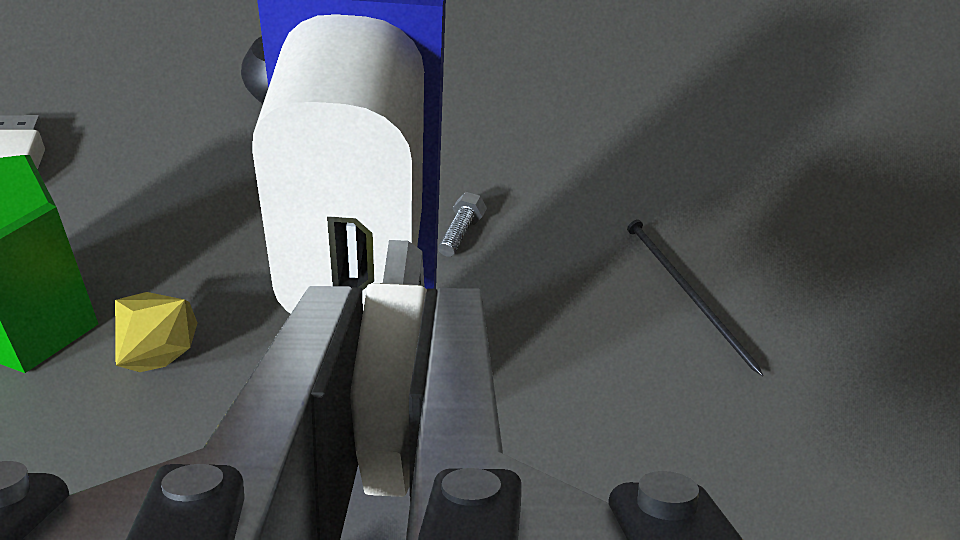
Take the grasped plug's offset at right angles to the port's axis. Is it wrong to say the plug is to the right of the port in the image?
No
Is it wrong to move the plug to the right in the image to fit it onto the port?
Yes
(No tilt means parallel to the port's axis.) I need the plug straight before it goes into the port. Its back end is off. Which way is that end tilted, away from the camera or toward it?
Away from the camera.
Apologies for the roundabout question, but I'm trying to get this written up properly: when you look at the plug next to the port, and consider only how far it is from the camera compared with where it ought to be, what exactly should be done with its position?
Move it farther from the camera
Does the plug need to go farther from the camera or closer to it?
Farther from the camera, by 7.2 mm.
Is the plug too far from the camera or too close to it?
Too close to the camera, by 7.2 mm.
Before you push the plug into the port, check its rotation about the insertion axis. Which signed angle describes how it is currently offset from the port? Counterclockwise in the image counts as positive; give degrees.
+2°
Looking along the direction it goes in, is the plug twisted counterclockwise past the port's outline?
Yes.
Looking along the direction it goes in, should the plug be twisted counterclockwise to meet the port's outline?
No.
